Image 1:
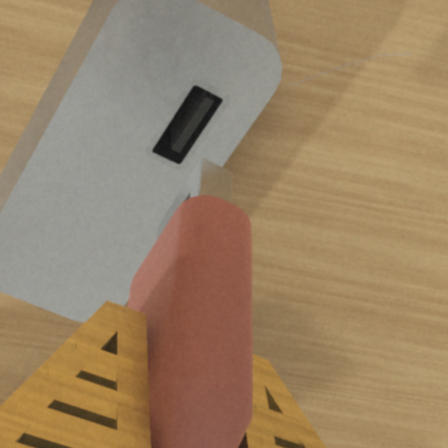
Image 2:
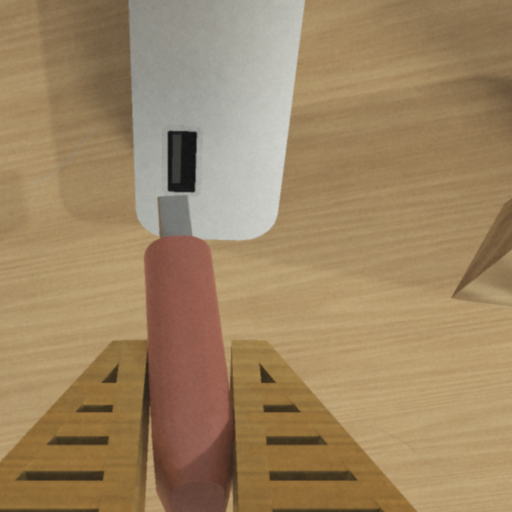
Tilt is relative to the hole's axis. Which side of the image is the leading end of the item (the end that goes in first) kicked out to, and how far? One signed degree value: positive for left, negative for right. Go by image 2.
4.8°
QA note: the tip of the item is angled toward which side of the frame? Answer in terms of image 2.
Left
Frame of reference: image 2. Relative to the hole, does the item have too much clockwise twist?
No.
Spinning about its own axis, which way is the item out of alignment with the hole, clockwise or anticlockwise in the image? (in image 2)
It's out anticlockwise.
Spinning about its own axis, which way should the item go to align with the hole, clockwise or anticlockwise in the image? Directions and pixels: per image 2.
It should go clockwise.
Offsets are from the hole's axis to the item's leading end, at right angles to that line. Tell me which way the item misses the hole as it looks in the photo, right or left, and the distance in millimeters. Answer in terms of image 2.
Left, 0.9 millimeters
